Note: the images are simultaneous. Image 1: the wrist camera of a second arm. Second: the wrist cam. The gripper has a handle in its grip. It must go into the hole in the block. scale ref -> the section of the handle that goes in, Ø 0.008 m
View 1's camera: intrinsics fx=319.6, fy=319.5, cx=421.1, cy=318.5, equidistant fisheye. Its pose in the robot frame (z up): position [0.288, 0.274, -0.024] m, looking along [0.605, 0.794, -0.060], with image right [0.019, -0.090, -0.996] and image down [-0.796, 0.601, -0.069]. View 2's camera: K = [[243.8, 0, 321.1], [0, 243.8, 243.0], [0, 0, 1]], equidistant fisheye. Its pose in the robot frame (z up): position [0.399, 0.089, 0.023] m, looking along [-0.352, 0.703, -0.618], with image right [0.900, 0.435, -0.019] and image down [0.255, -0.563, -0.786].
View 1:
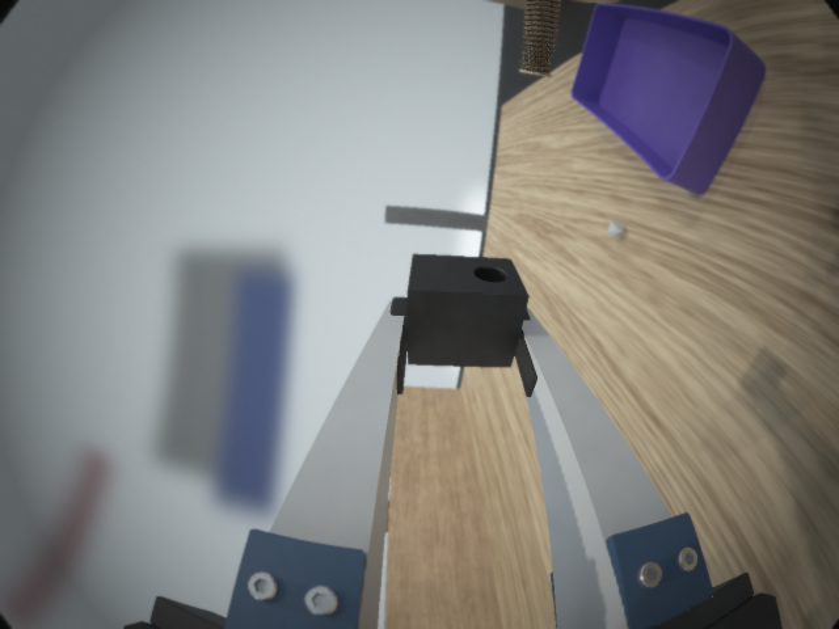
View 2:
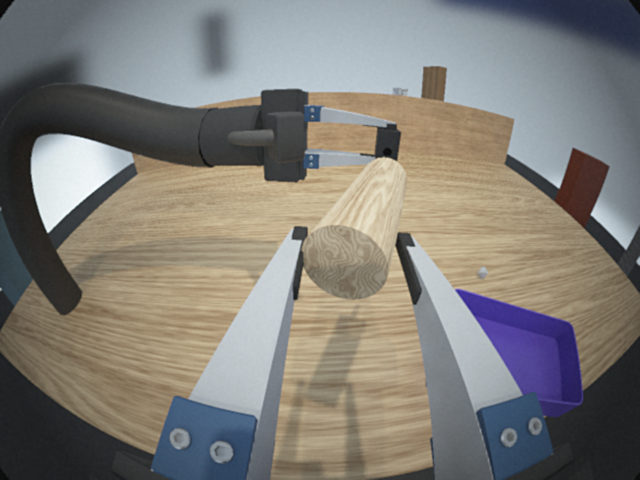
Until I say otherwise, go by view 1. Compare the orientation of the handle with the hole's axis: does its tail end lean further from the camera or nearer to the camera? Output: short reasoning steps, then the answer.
If it were straight, the handle would be seen about 100° from end-on
It's seen about 88° from end-on
Its tail end leans 100 - 88 = 12° nearer to the camera, so its tip points further from the camera
Final answer: Nearer

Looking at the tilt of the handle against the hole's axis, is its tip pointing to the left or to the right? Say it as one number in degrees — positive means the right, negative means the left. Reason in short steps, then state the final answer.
Tip at (535, 74)
10 mm back along its center line: (540, 35)
If it were straight, that would be at (537, 36)
The difference has a component of 2.0 px to the right
At about 4.43 px/mm, that's 2.0 / 4.43 = 0.5 mm
Its tail end leans asin(0.5 / 10) = 3° that way, so its tip points to the left
Final answer: -3

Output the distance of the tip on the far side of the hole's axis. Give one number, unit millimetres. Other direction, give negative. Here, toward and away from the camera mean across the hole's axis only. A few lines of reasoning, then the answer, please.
View 1: tip at (535, 74), hole at (490, 273)
View 2: tip at (388, 171), hole at (387, 152)
Let g be the gap along the axis, d the offset away from view 1's camera, and s the offset to the right in view 1
s ≈ 5.8 mm
In view 1 it looks 48.5 mm out along the axis: 0.9 g + 0.44 d - 0.02 s = 48.5
In view 2 it looks -6.2 mm across the axis (right is positive): 0.69 d - 0.72 s = -6.2
Solving: g = 55.5 mm, d = -2.9 mm
Final answer: -2.9

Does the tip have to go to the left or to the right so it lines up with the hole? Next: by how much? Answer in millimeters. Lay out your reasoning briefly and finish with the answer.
Tip at (535, 74), hole at (490, 273)
Gap along the axis ≈ 55.5 mm
Pushed straight in, it lands at (510, 281)
Its miss has a component of 20.4 px to the right
Scale that way ≈ 3.49 px/mm
Offset = 20.4 / 3.49 = 5.8 mm
Final answer: 5.8 mm left
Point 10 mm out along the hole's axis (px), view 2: (388, 154)
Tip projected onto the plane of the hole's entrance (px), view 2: (382, 156)
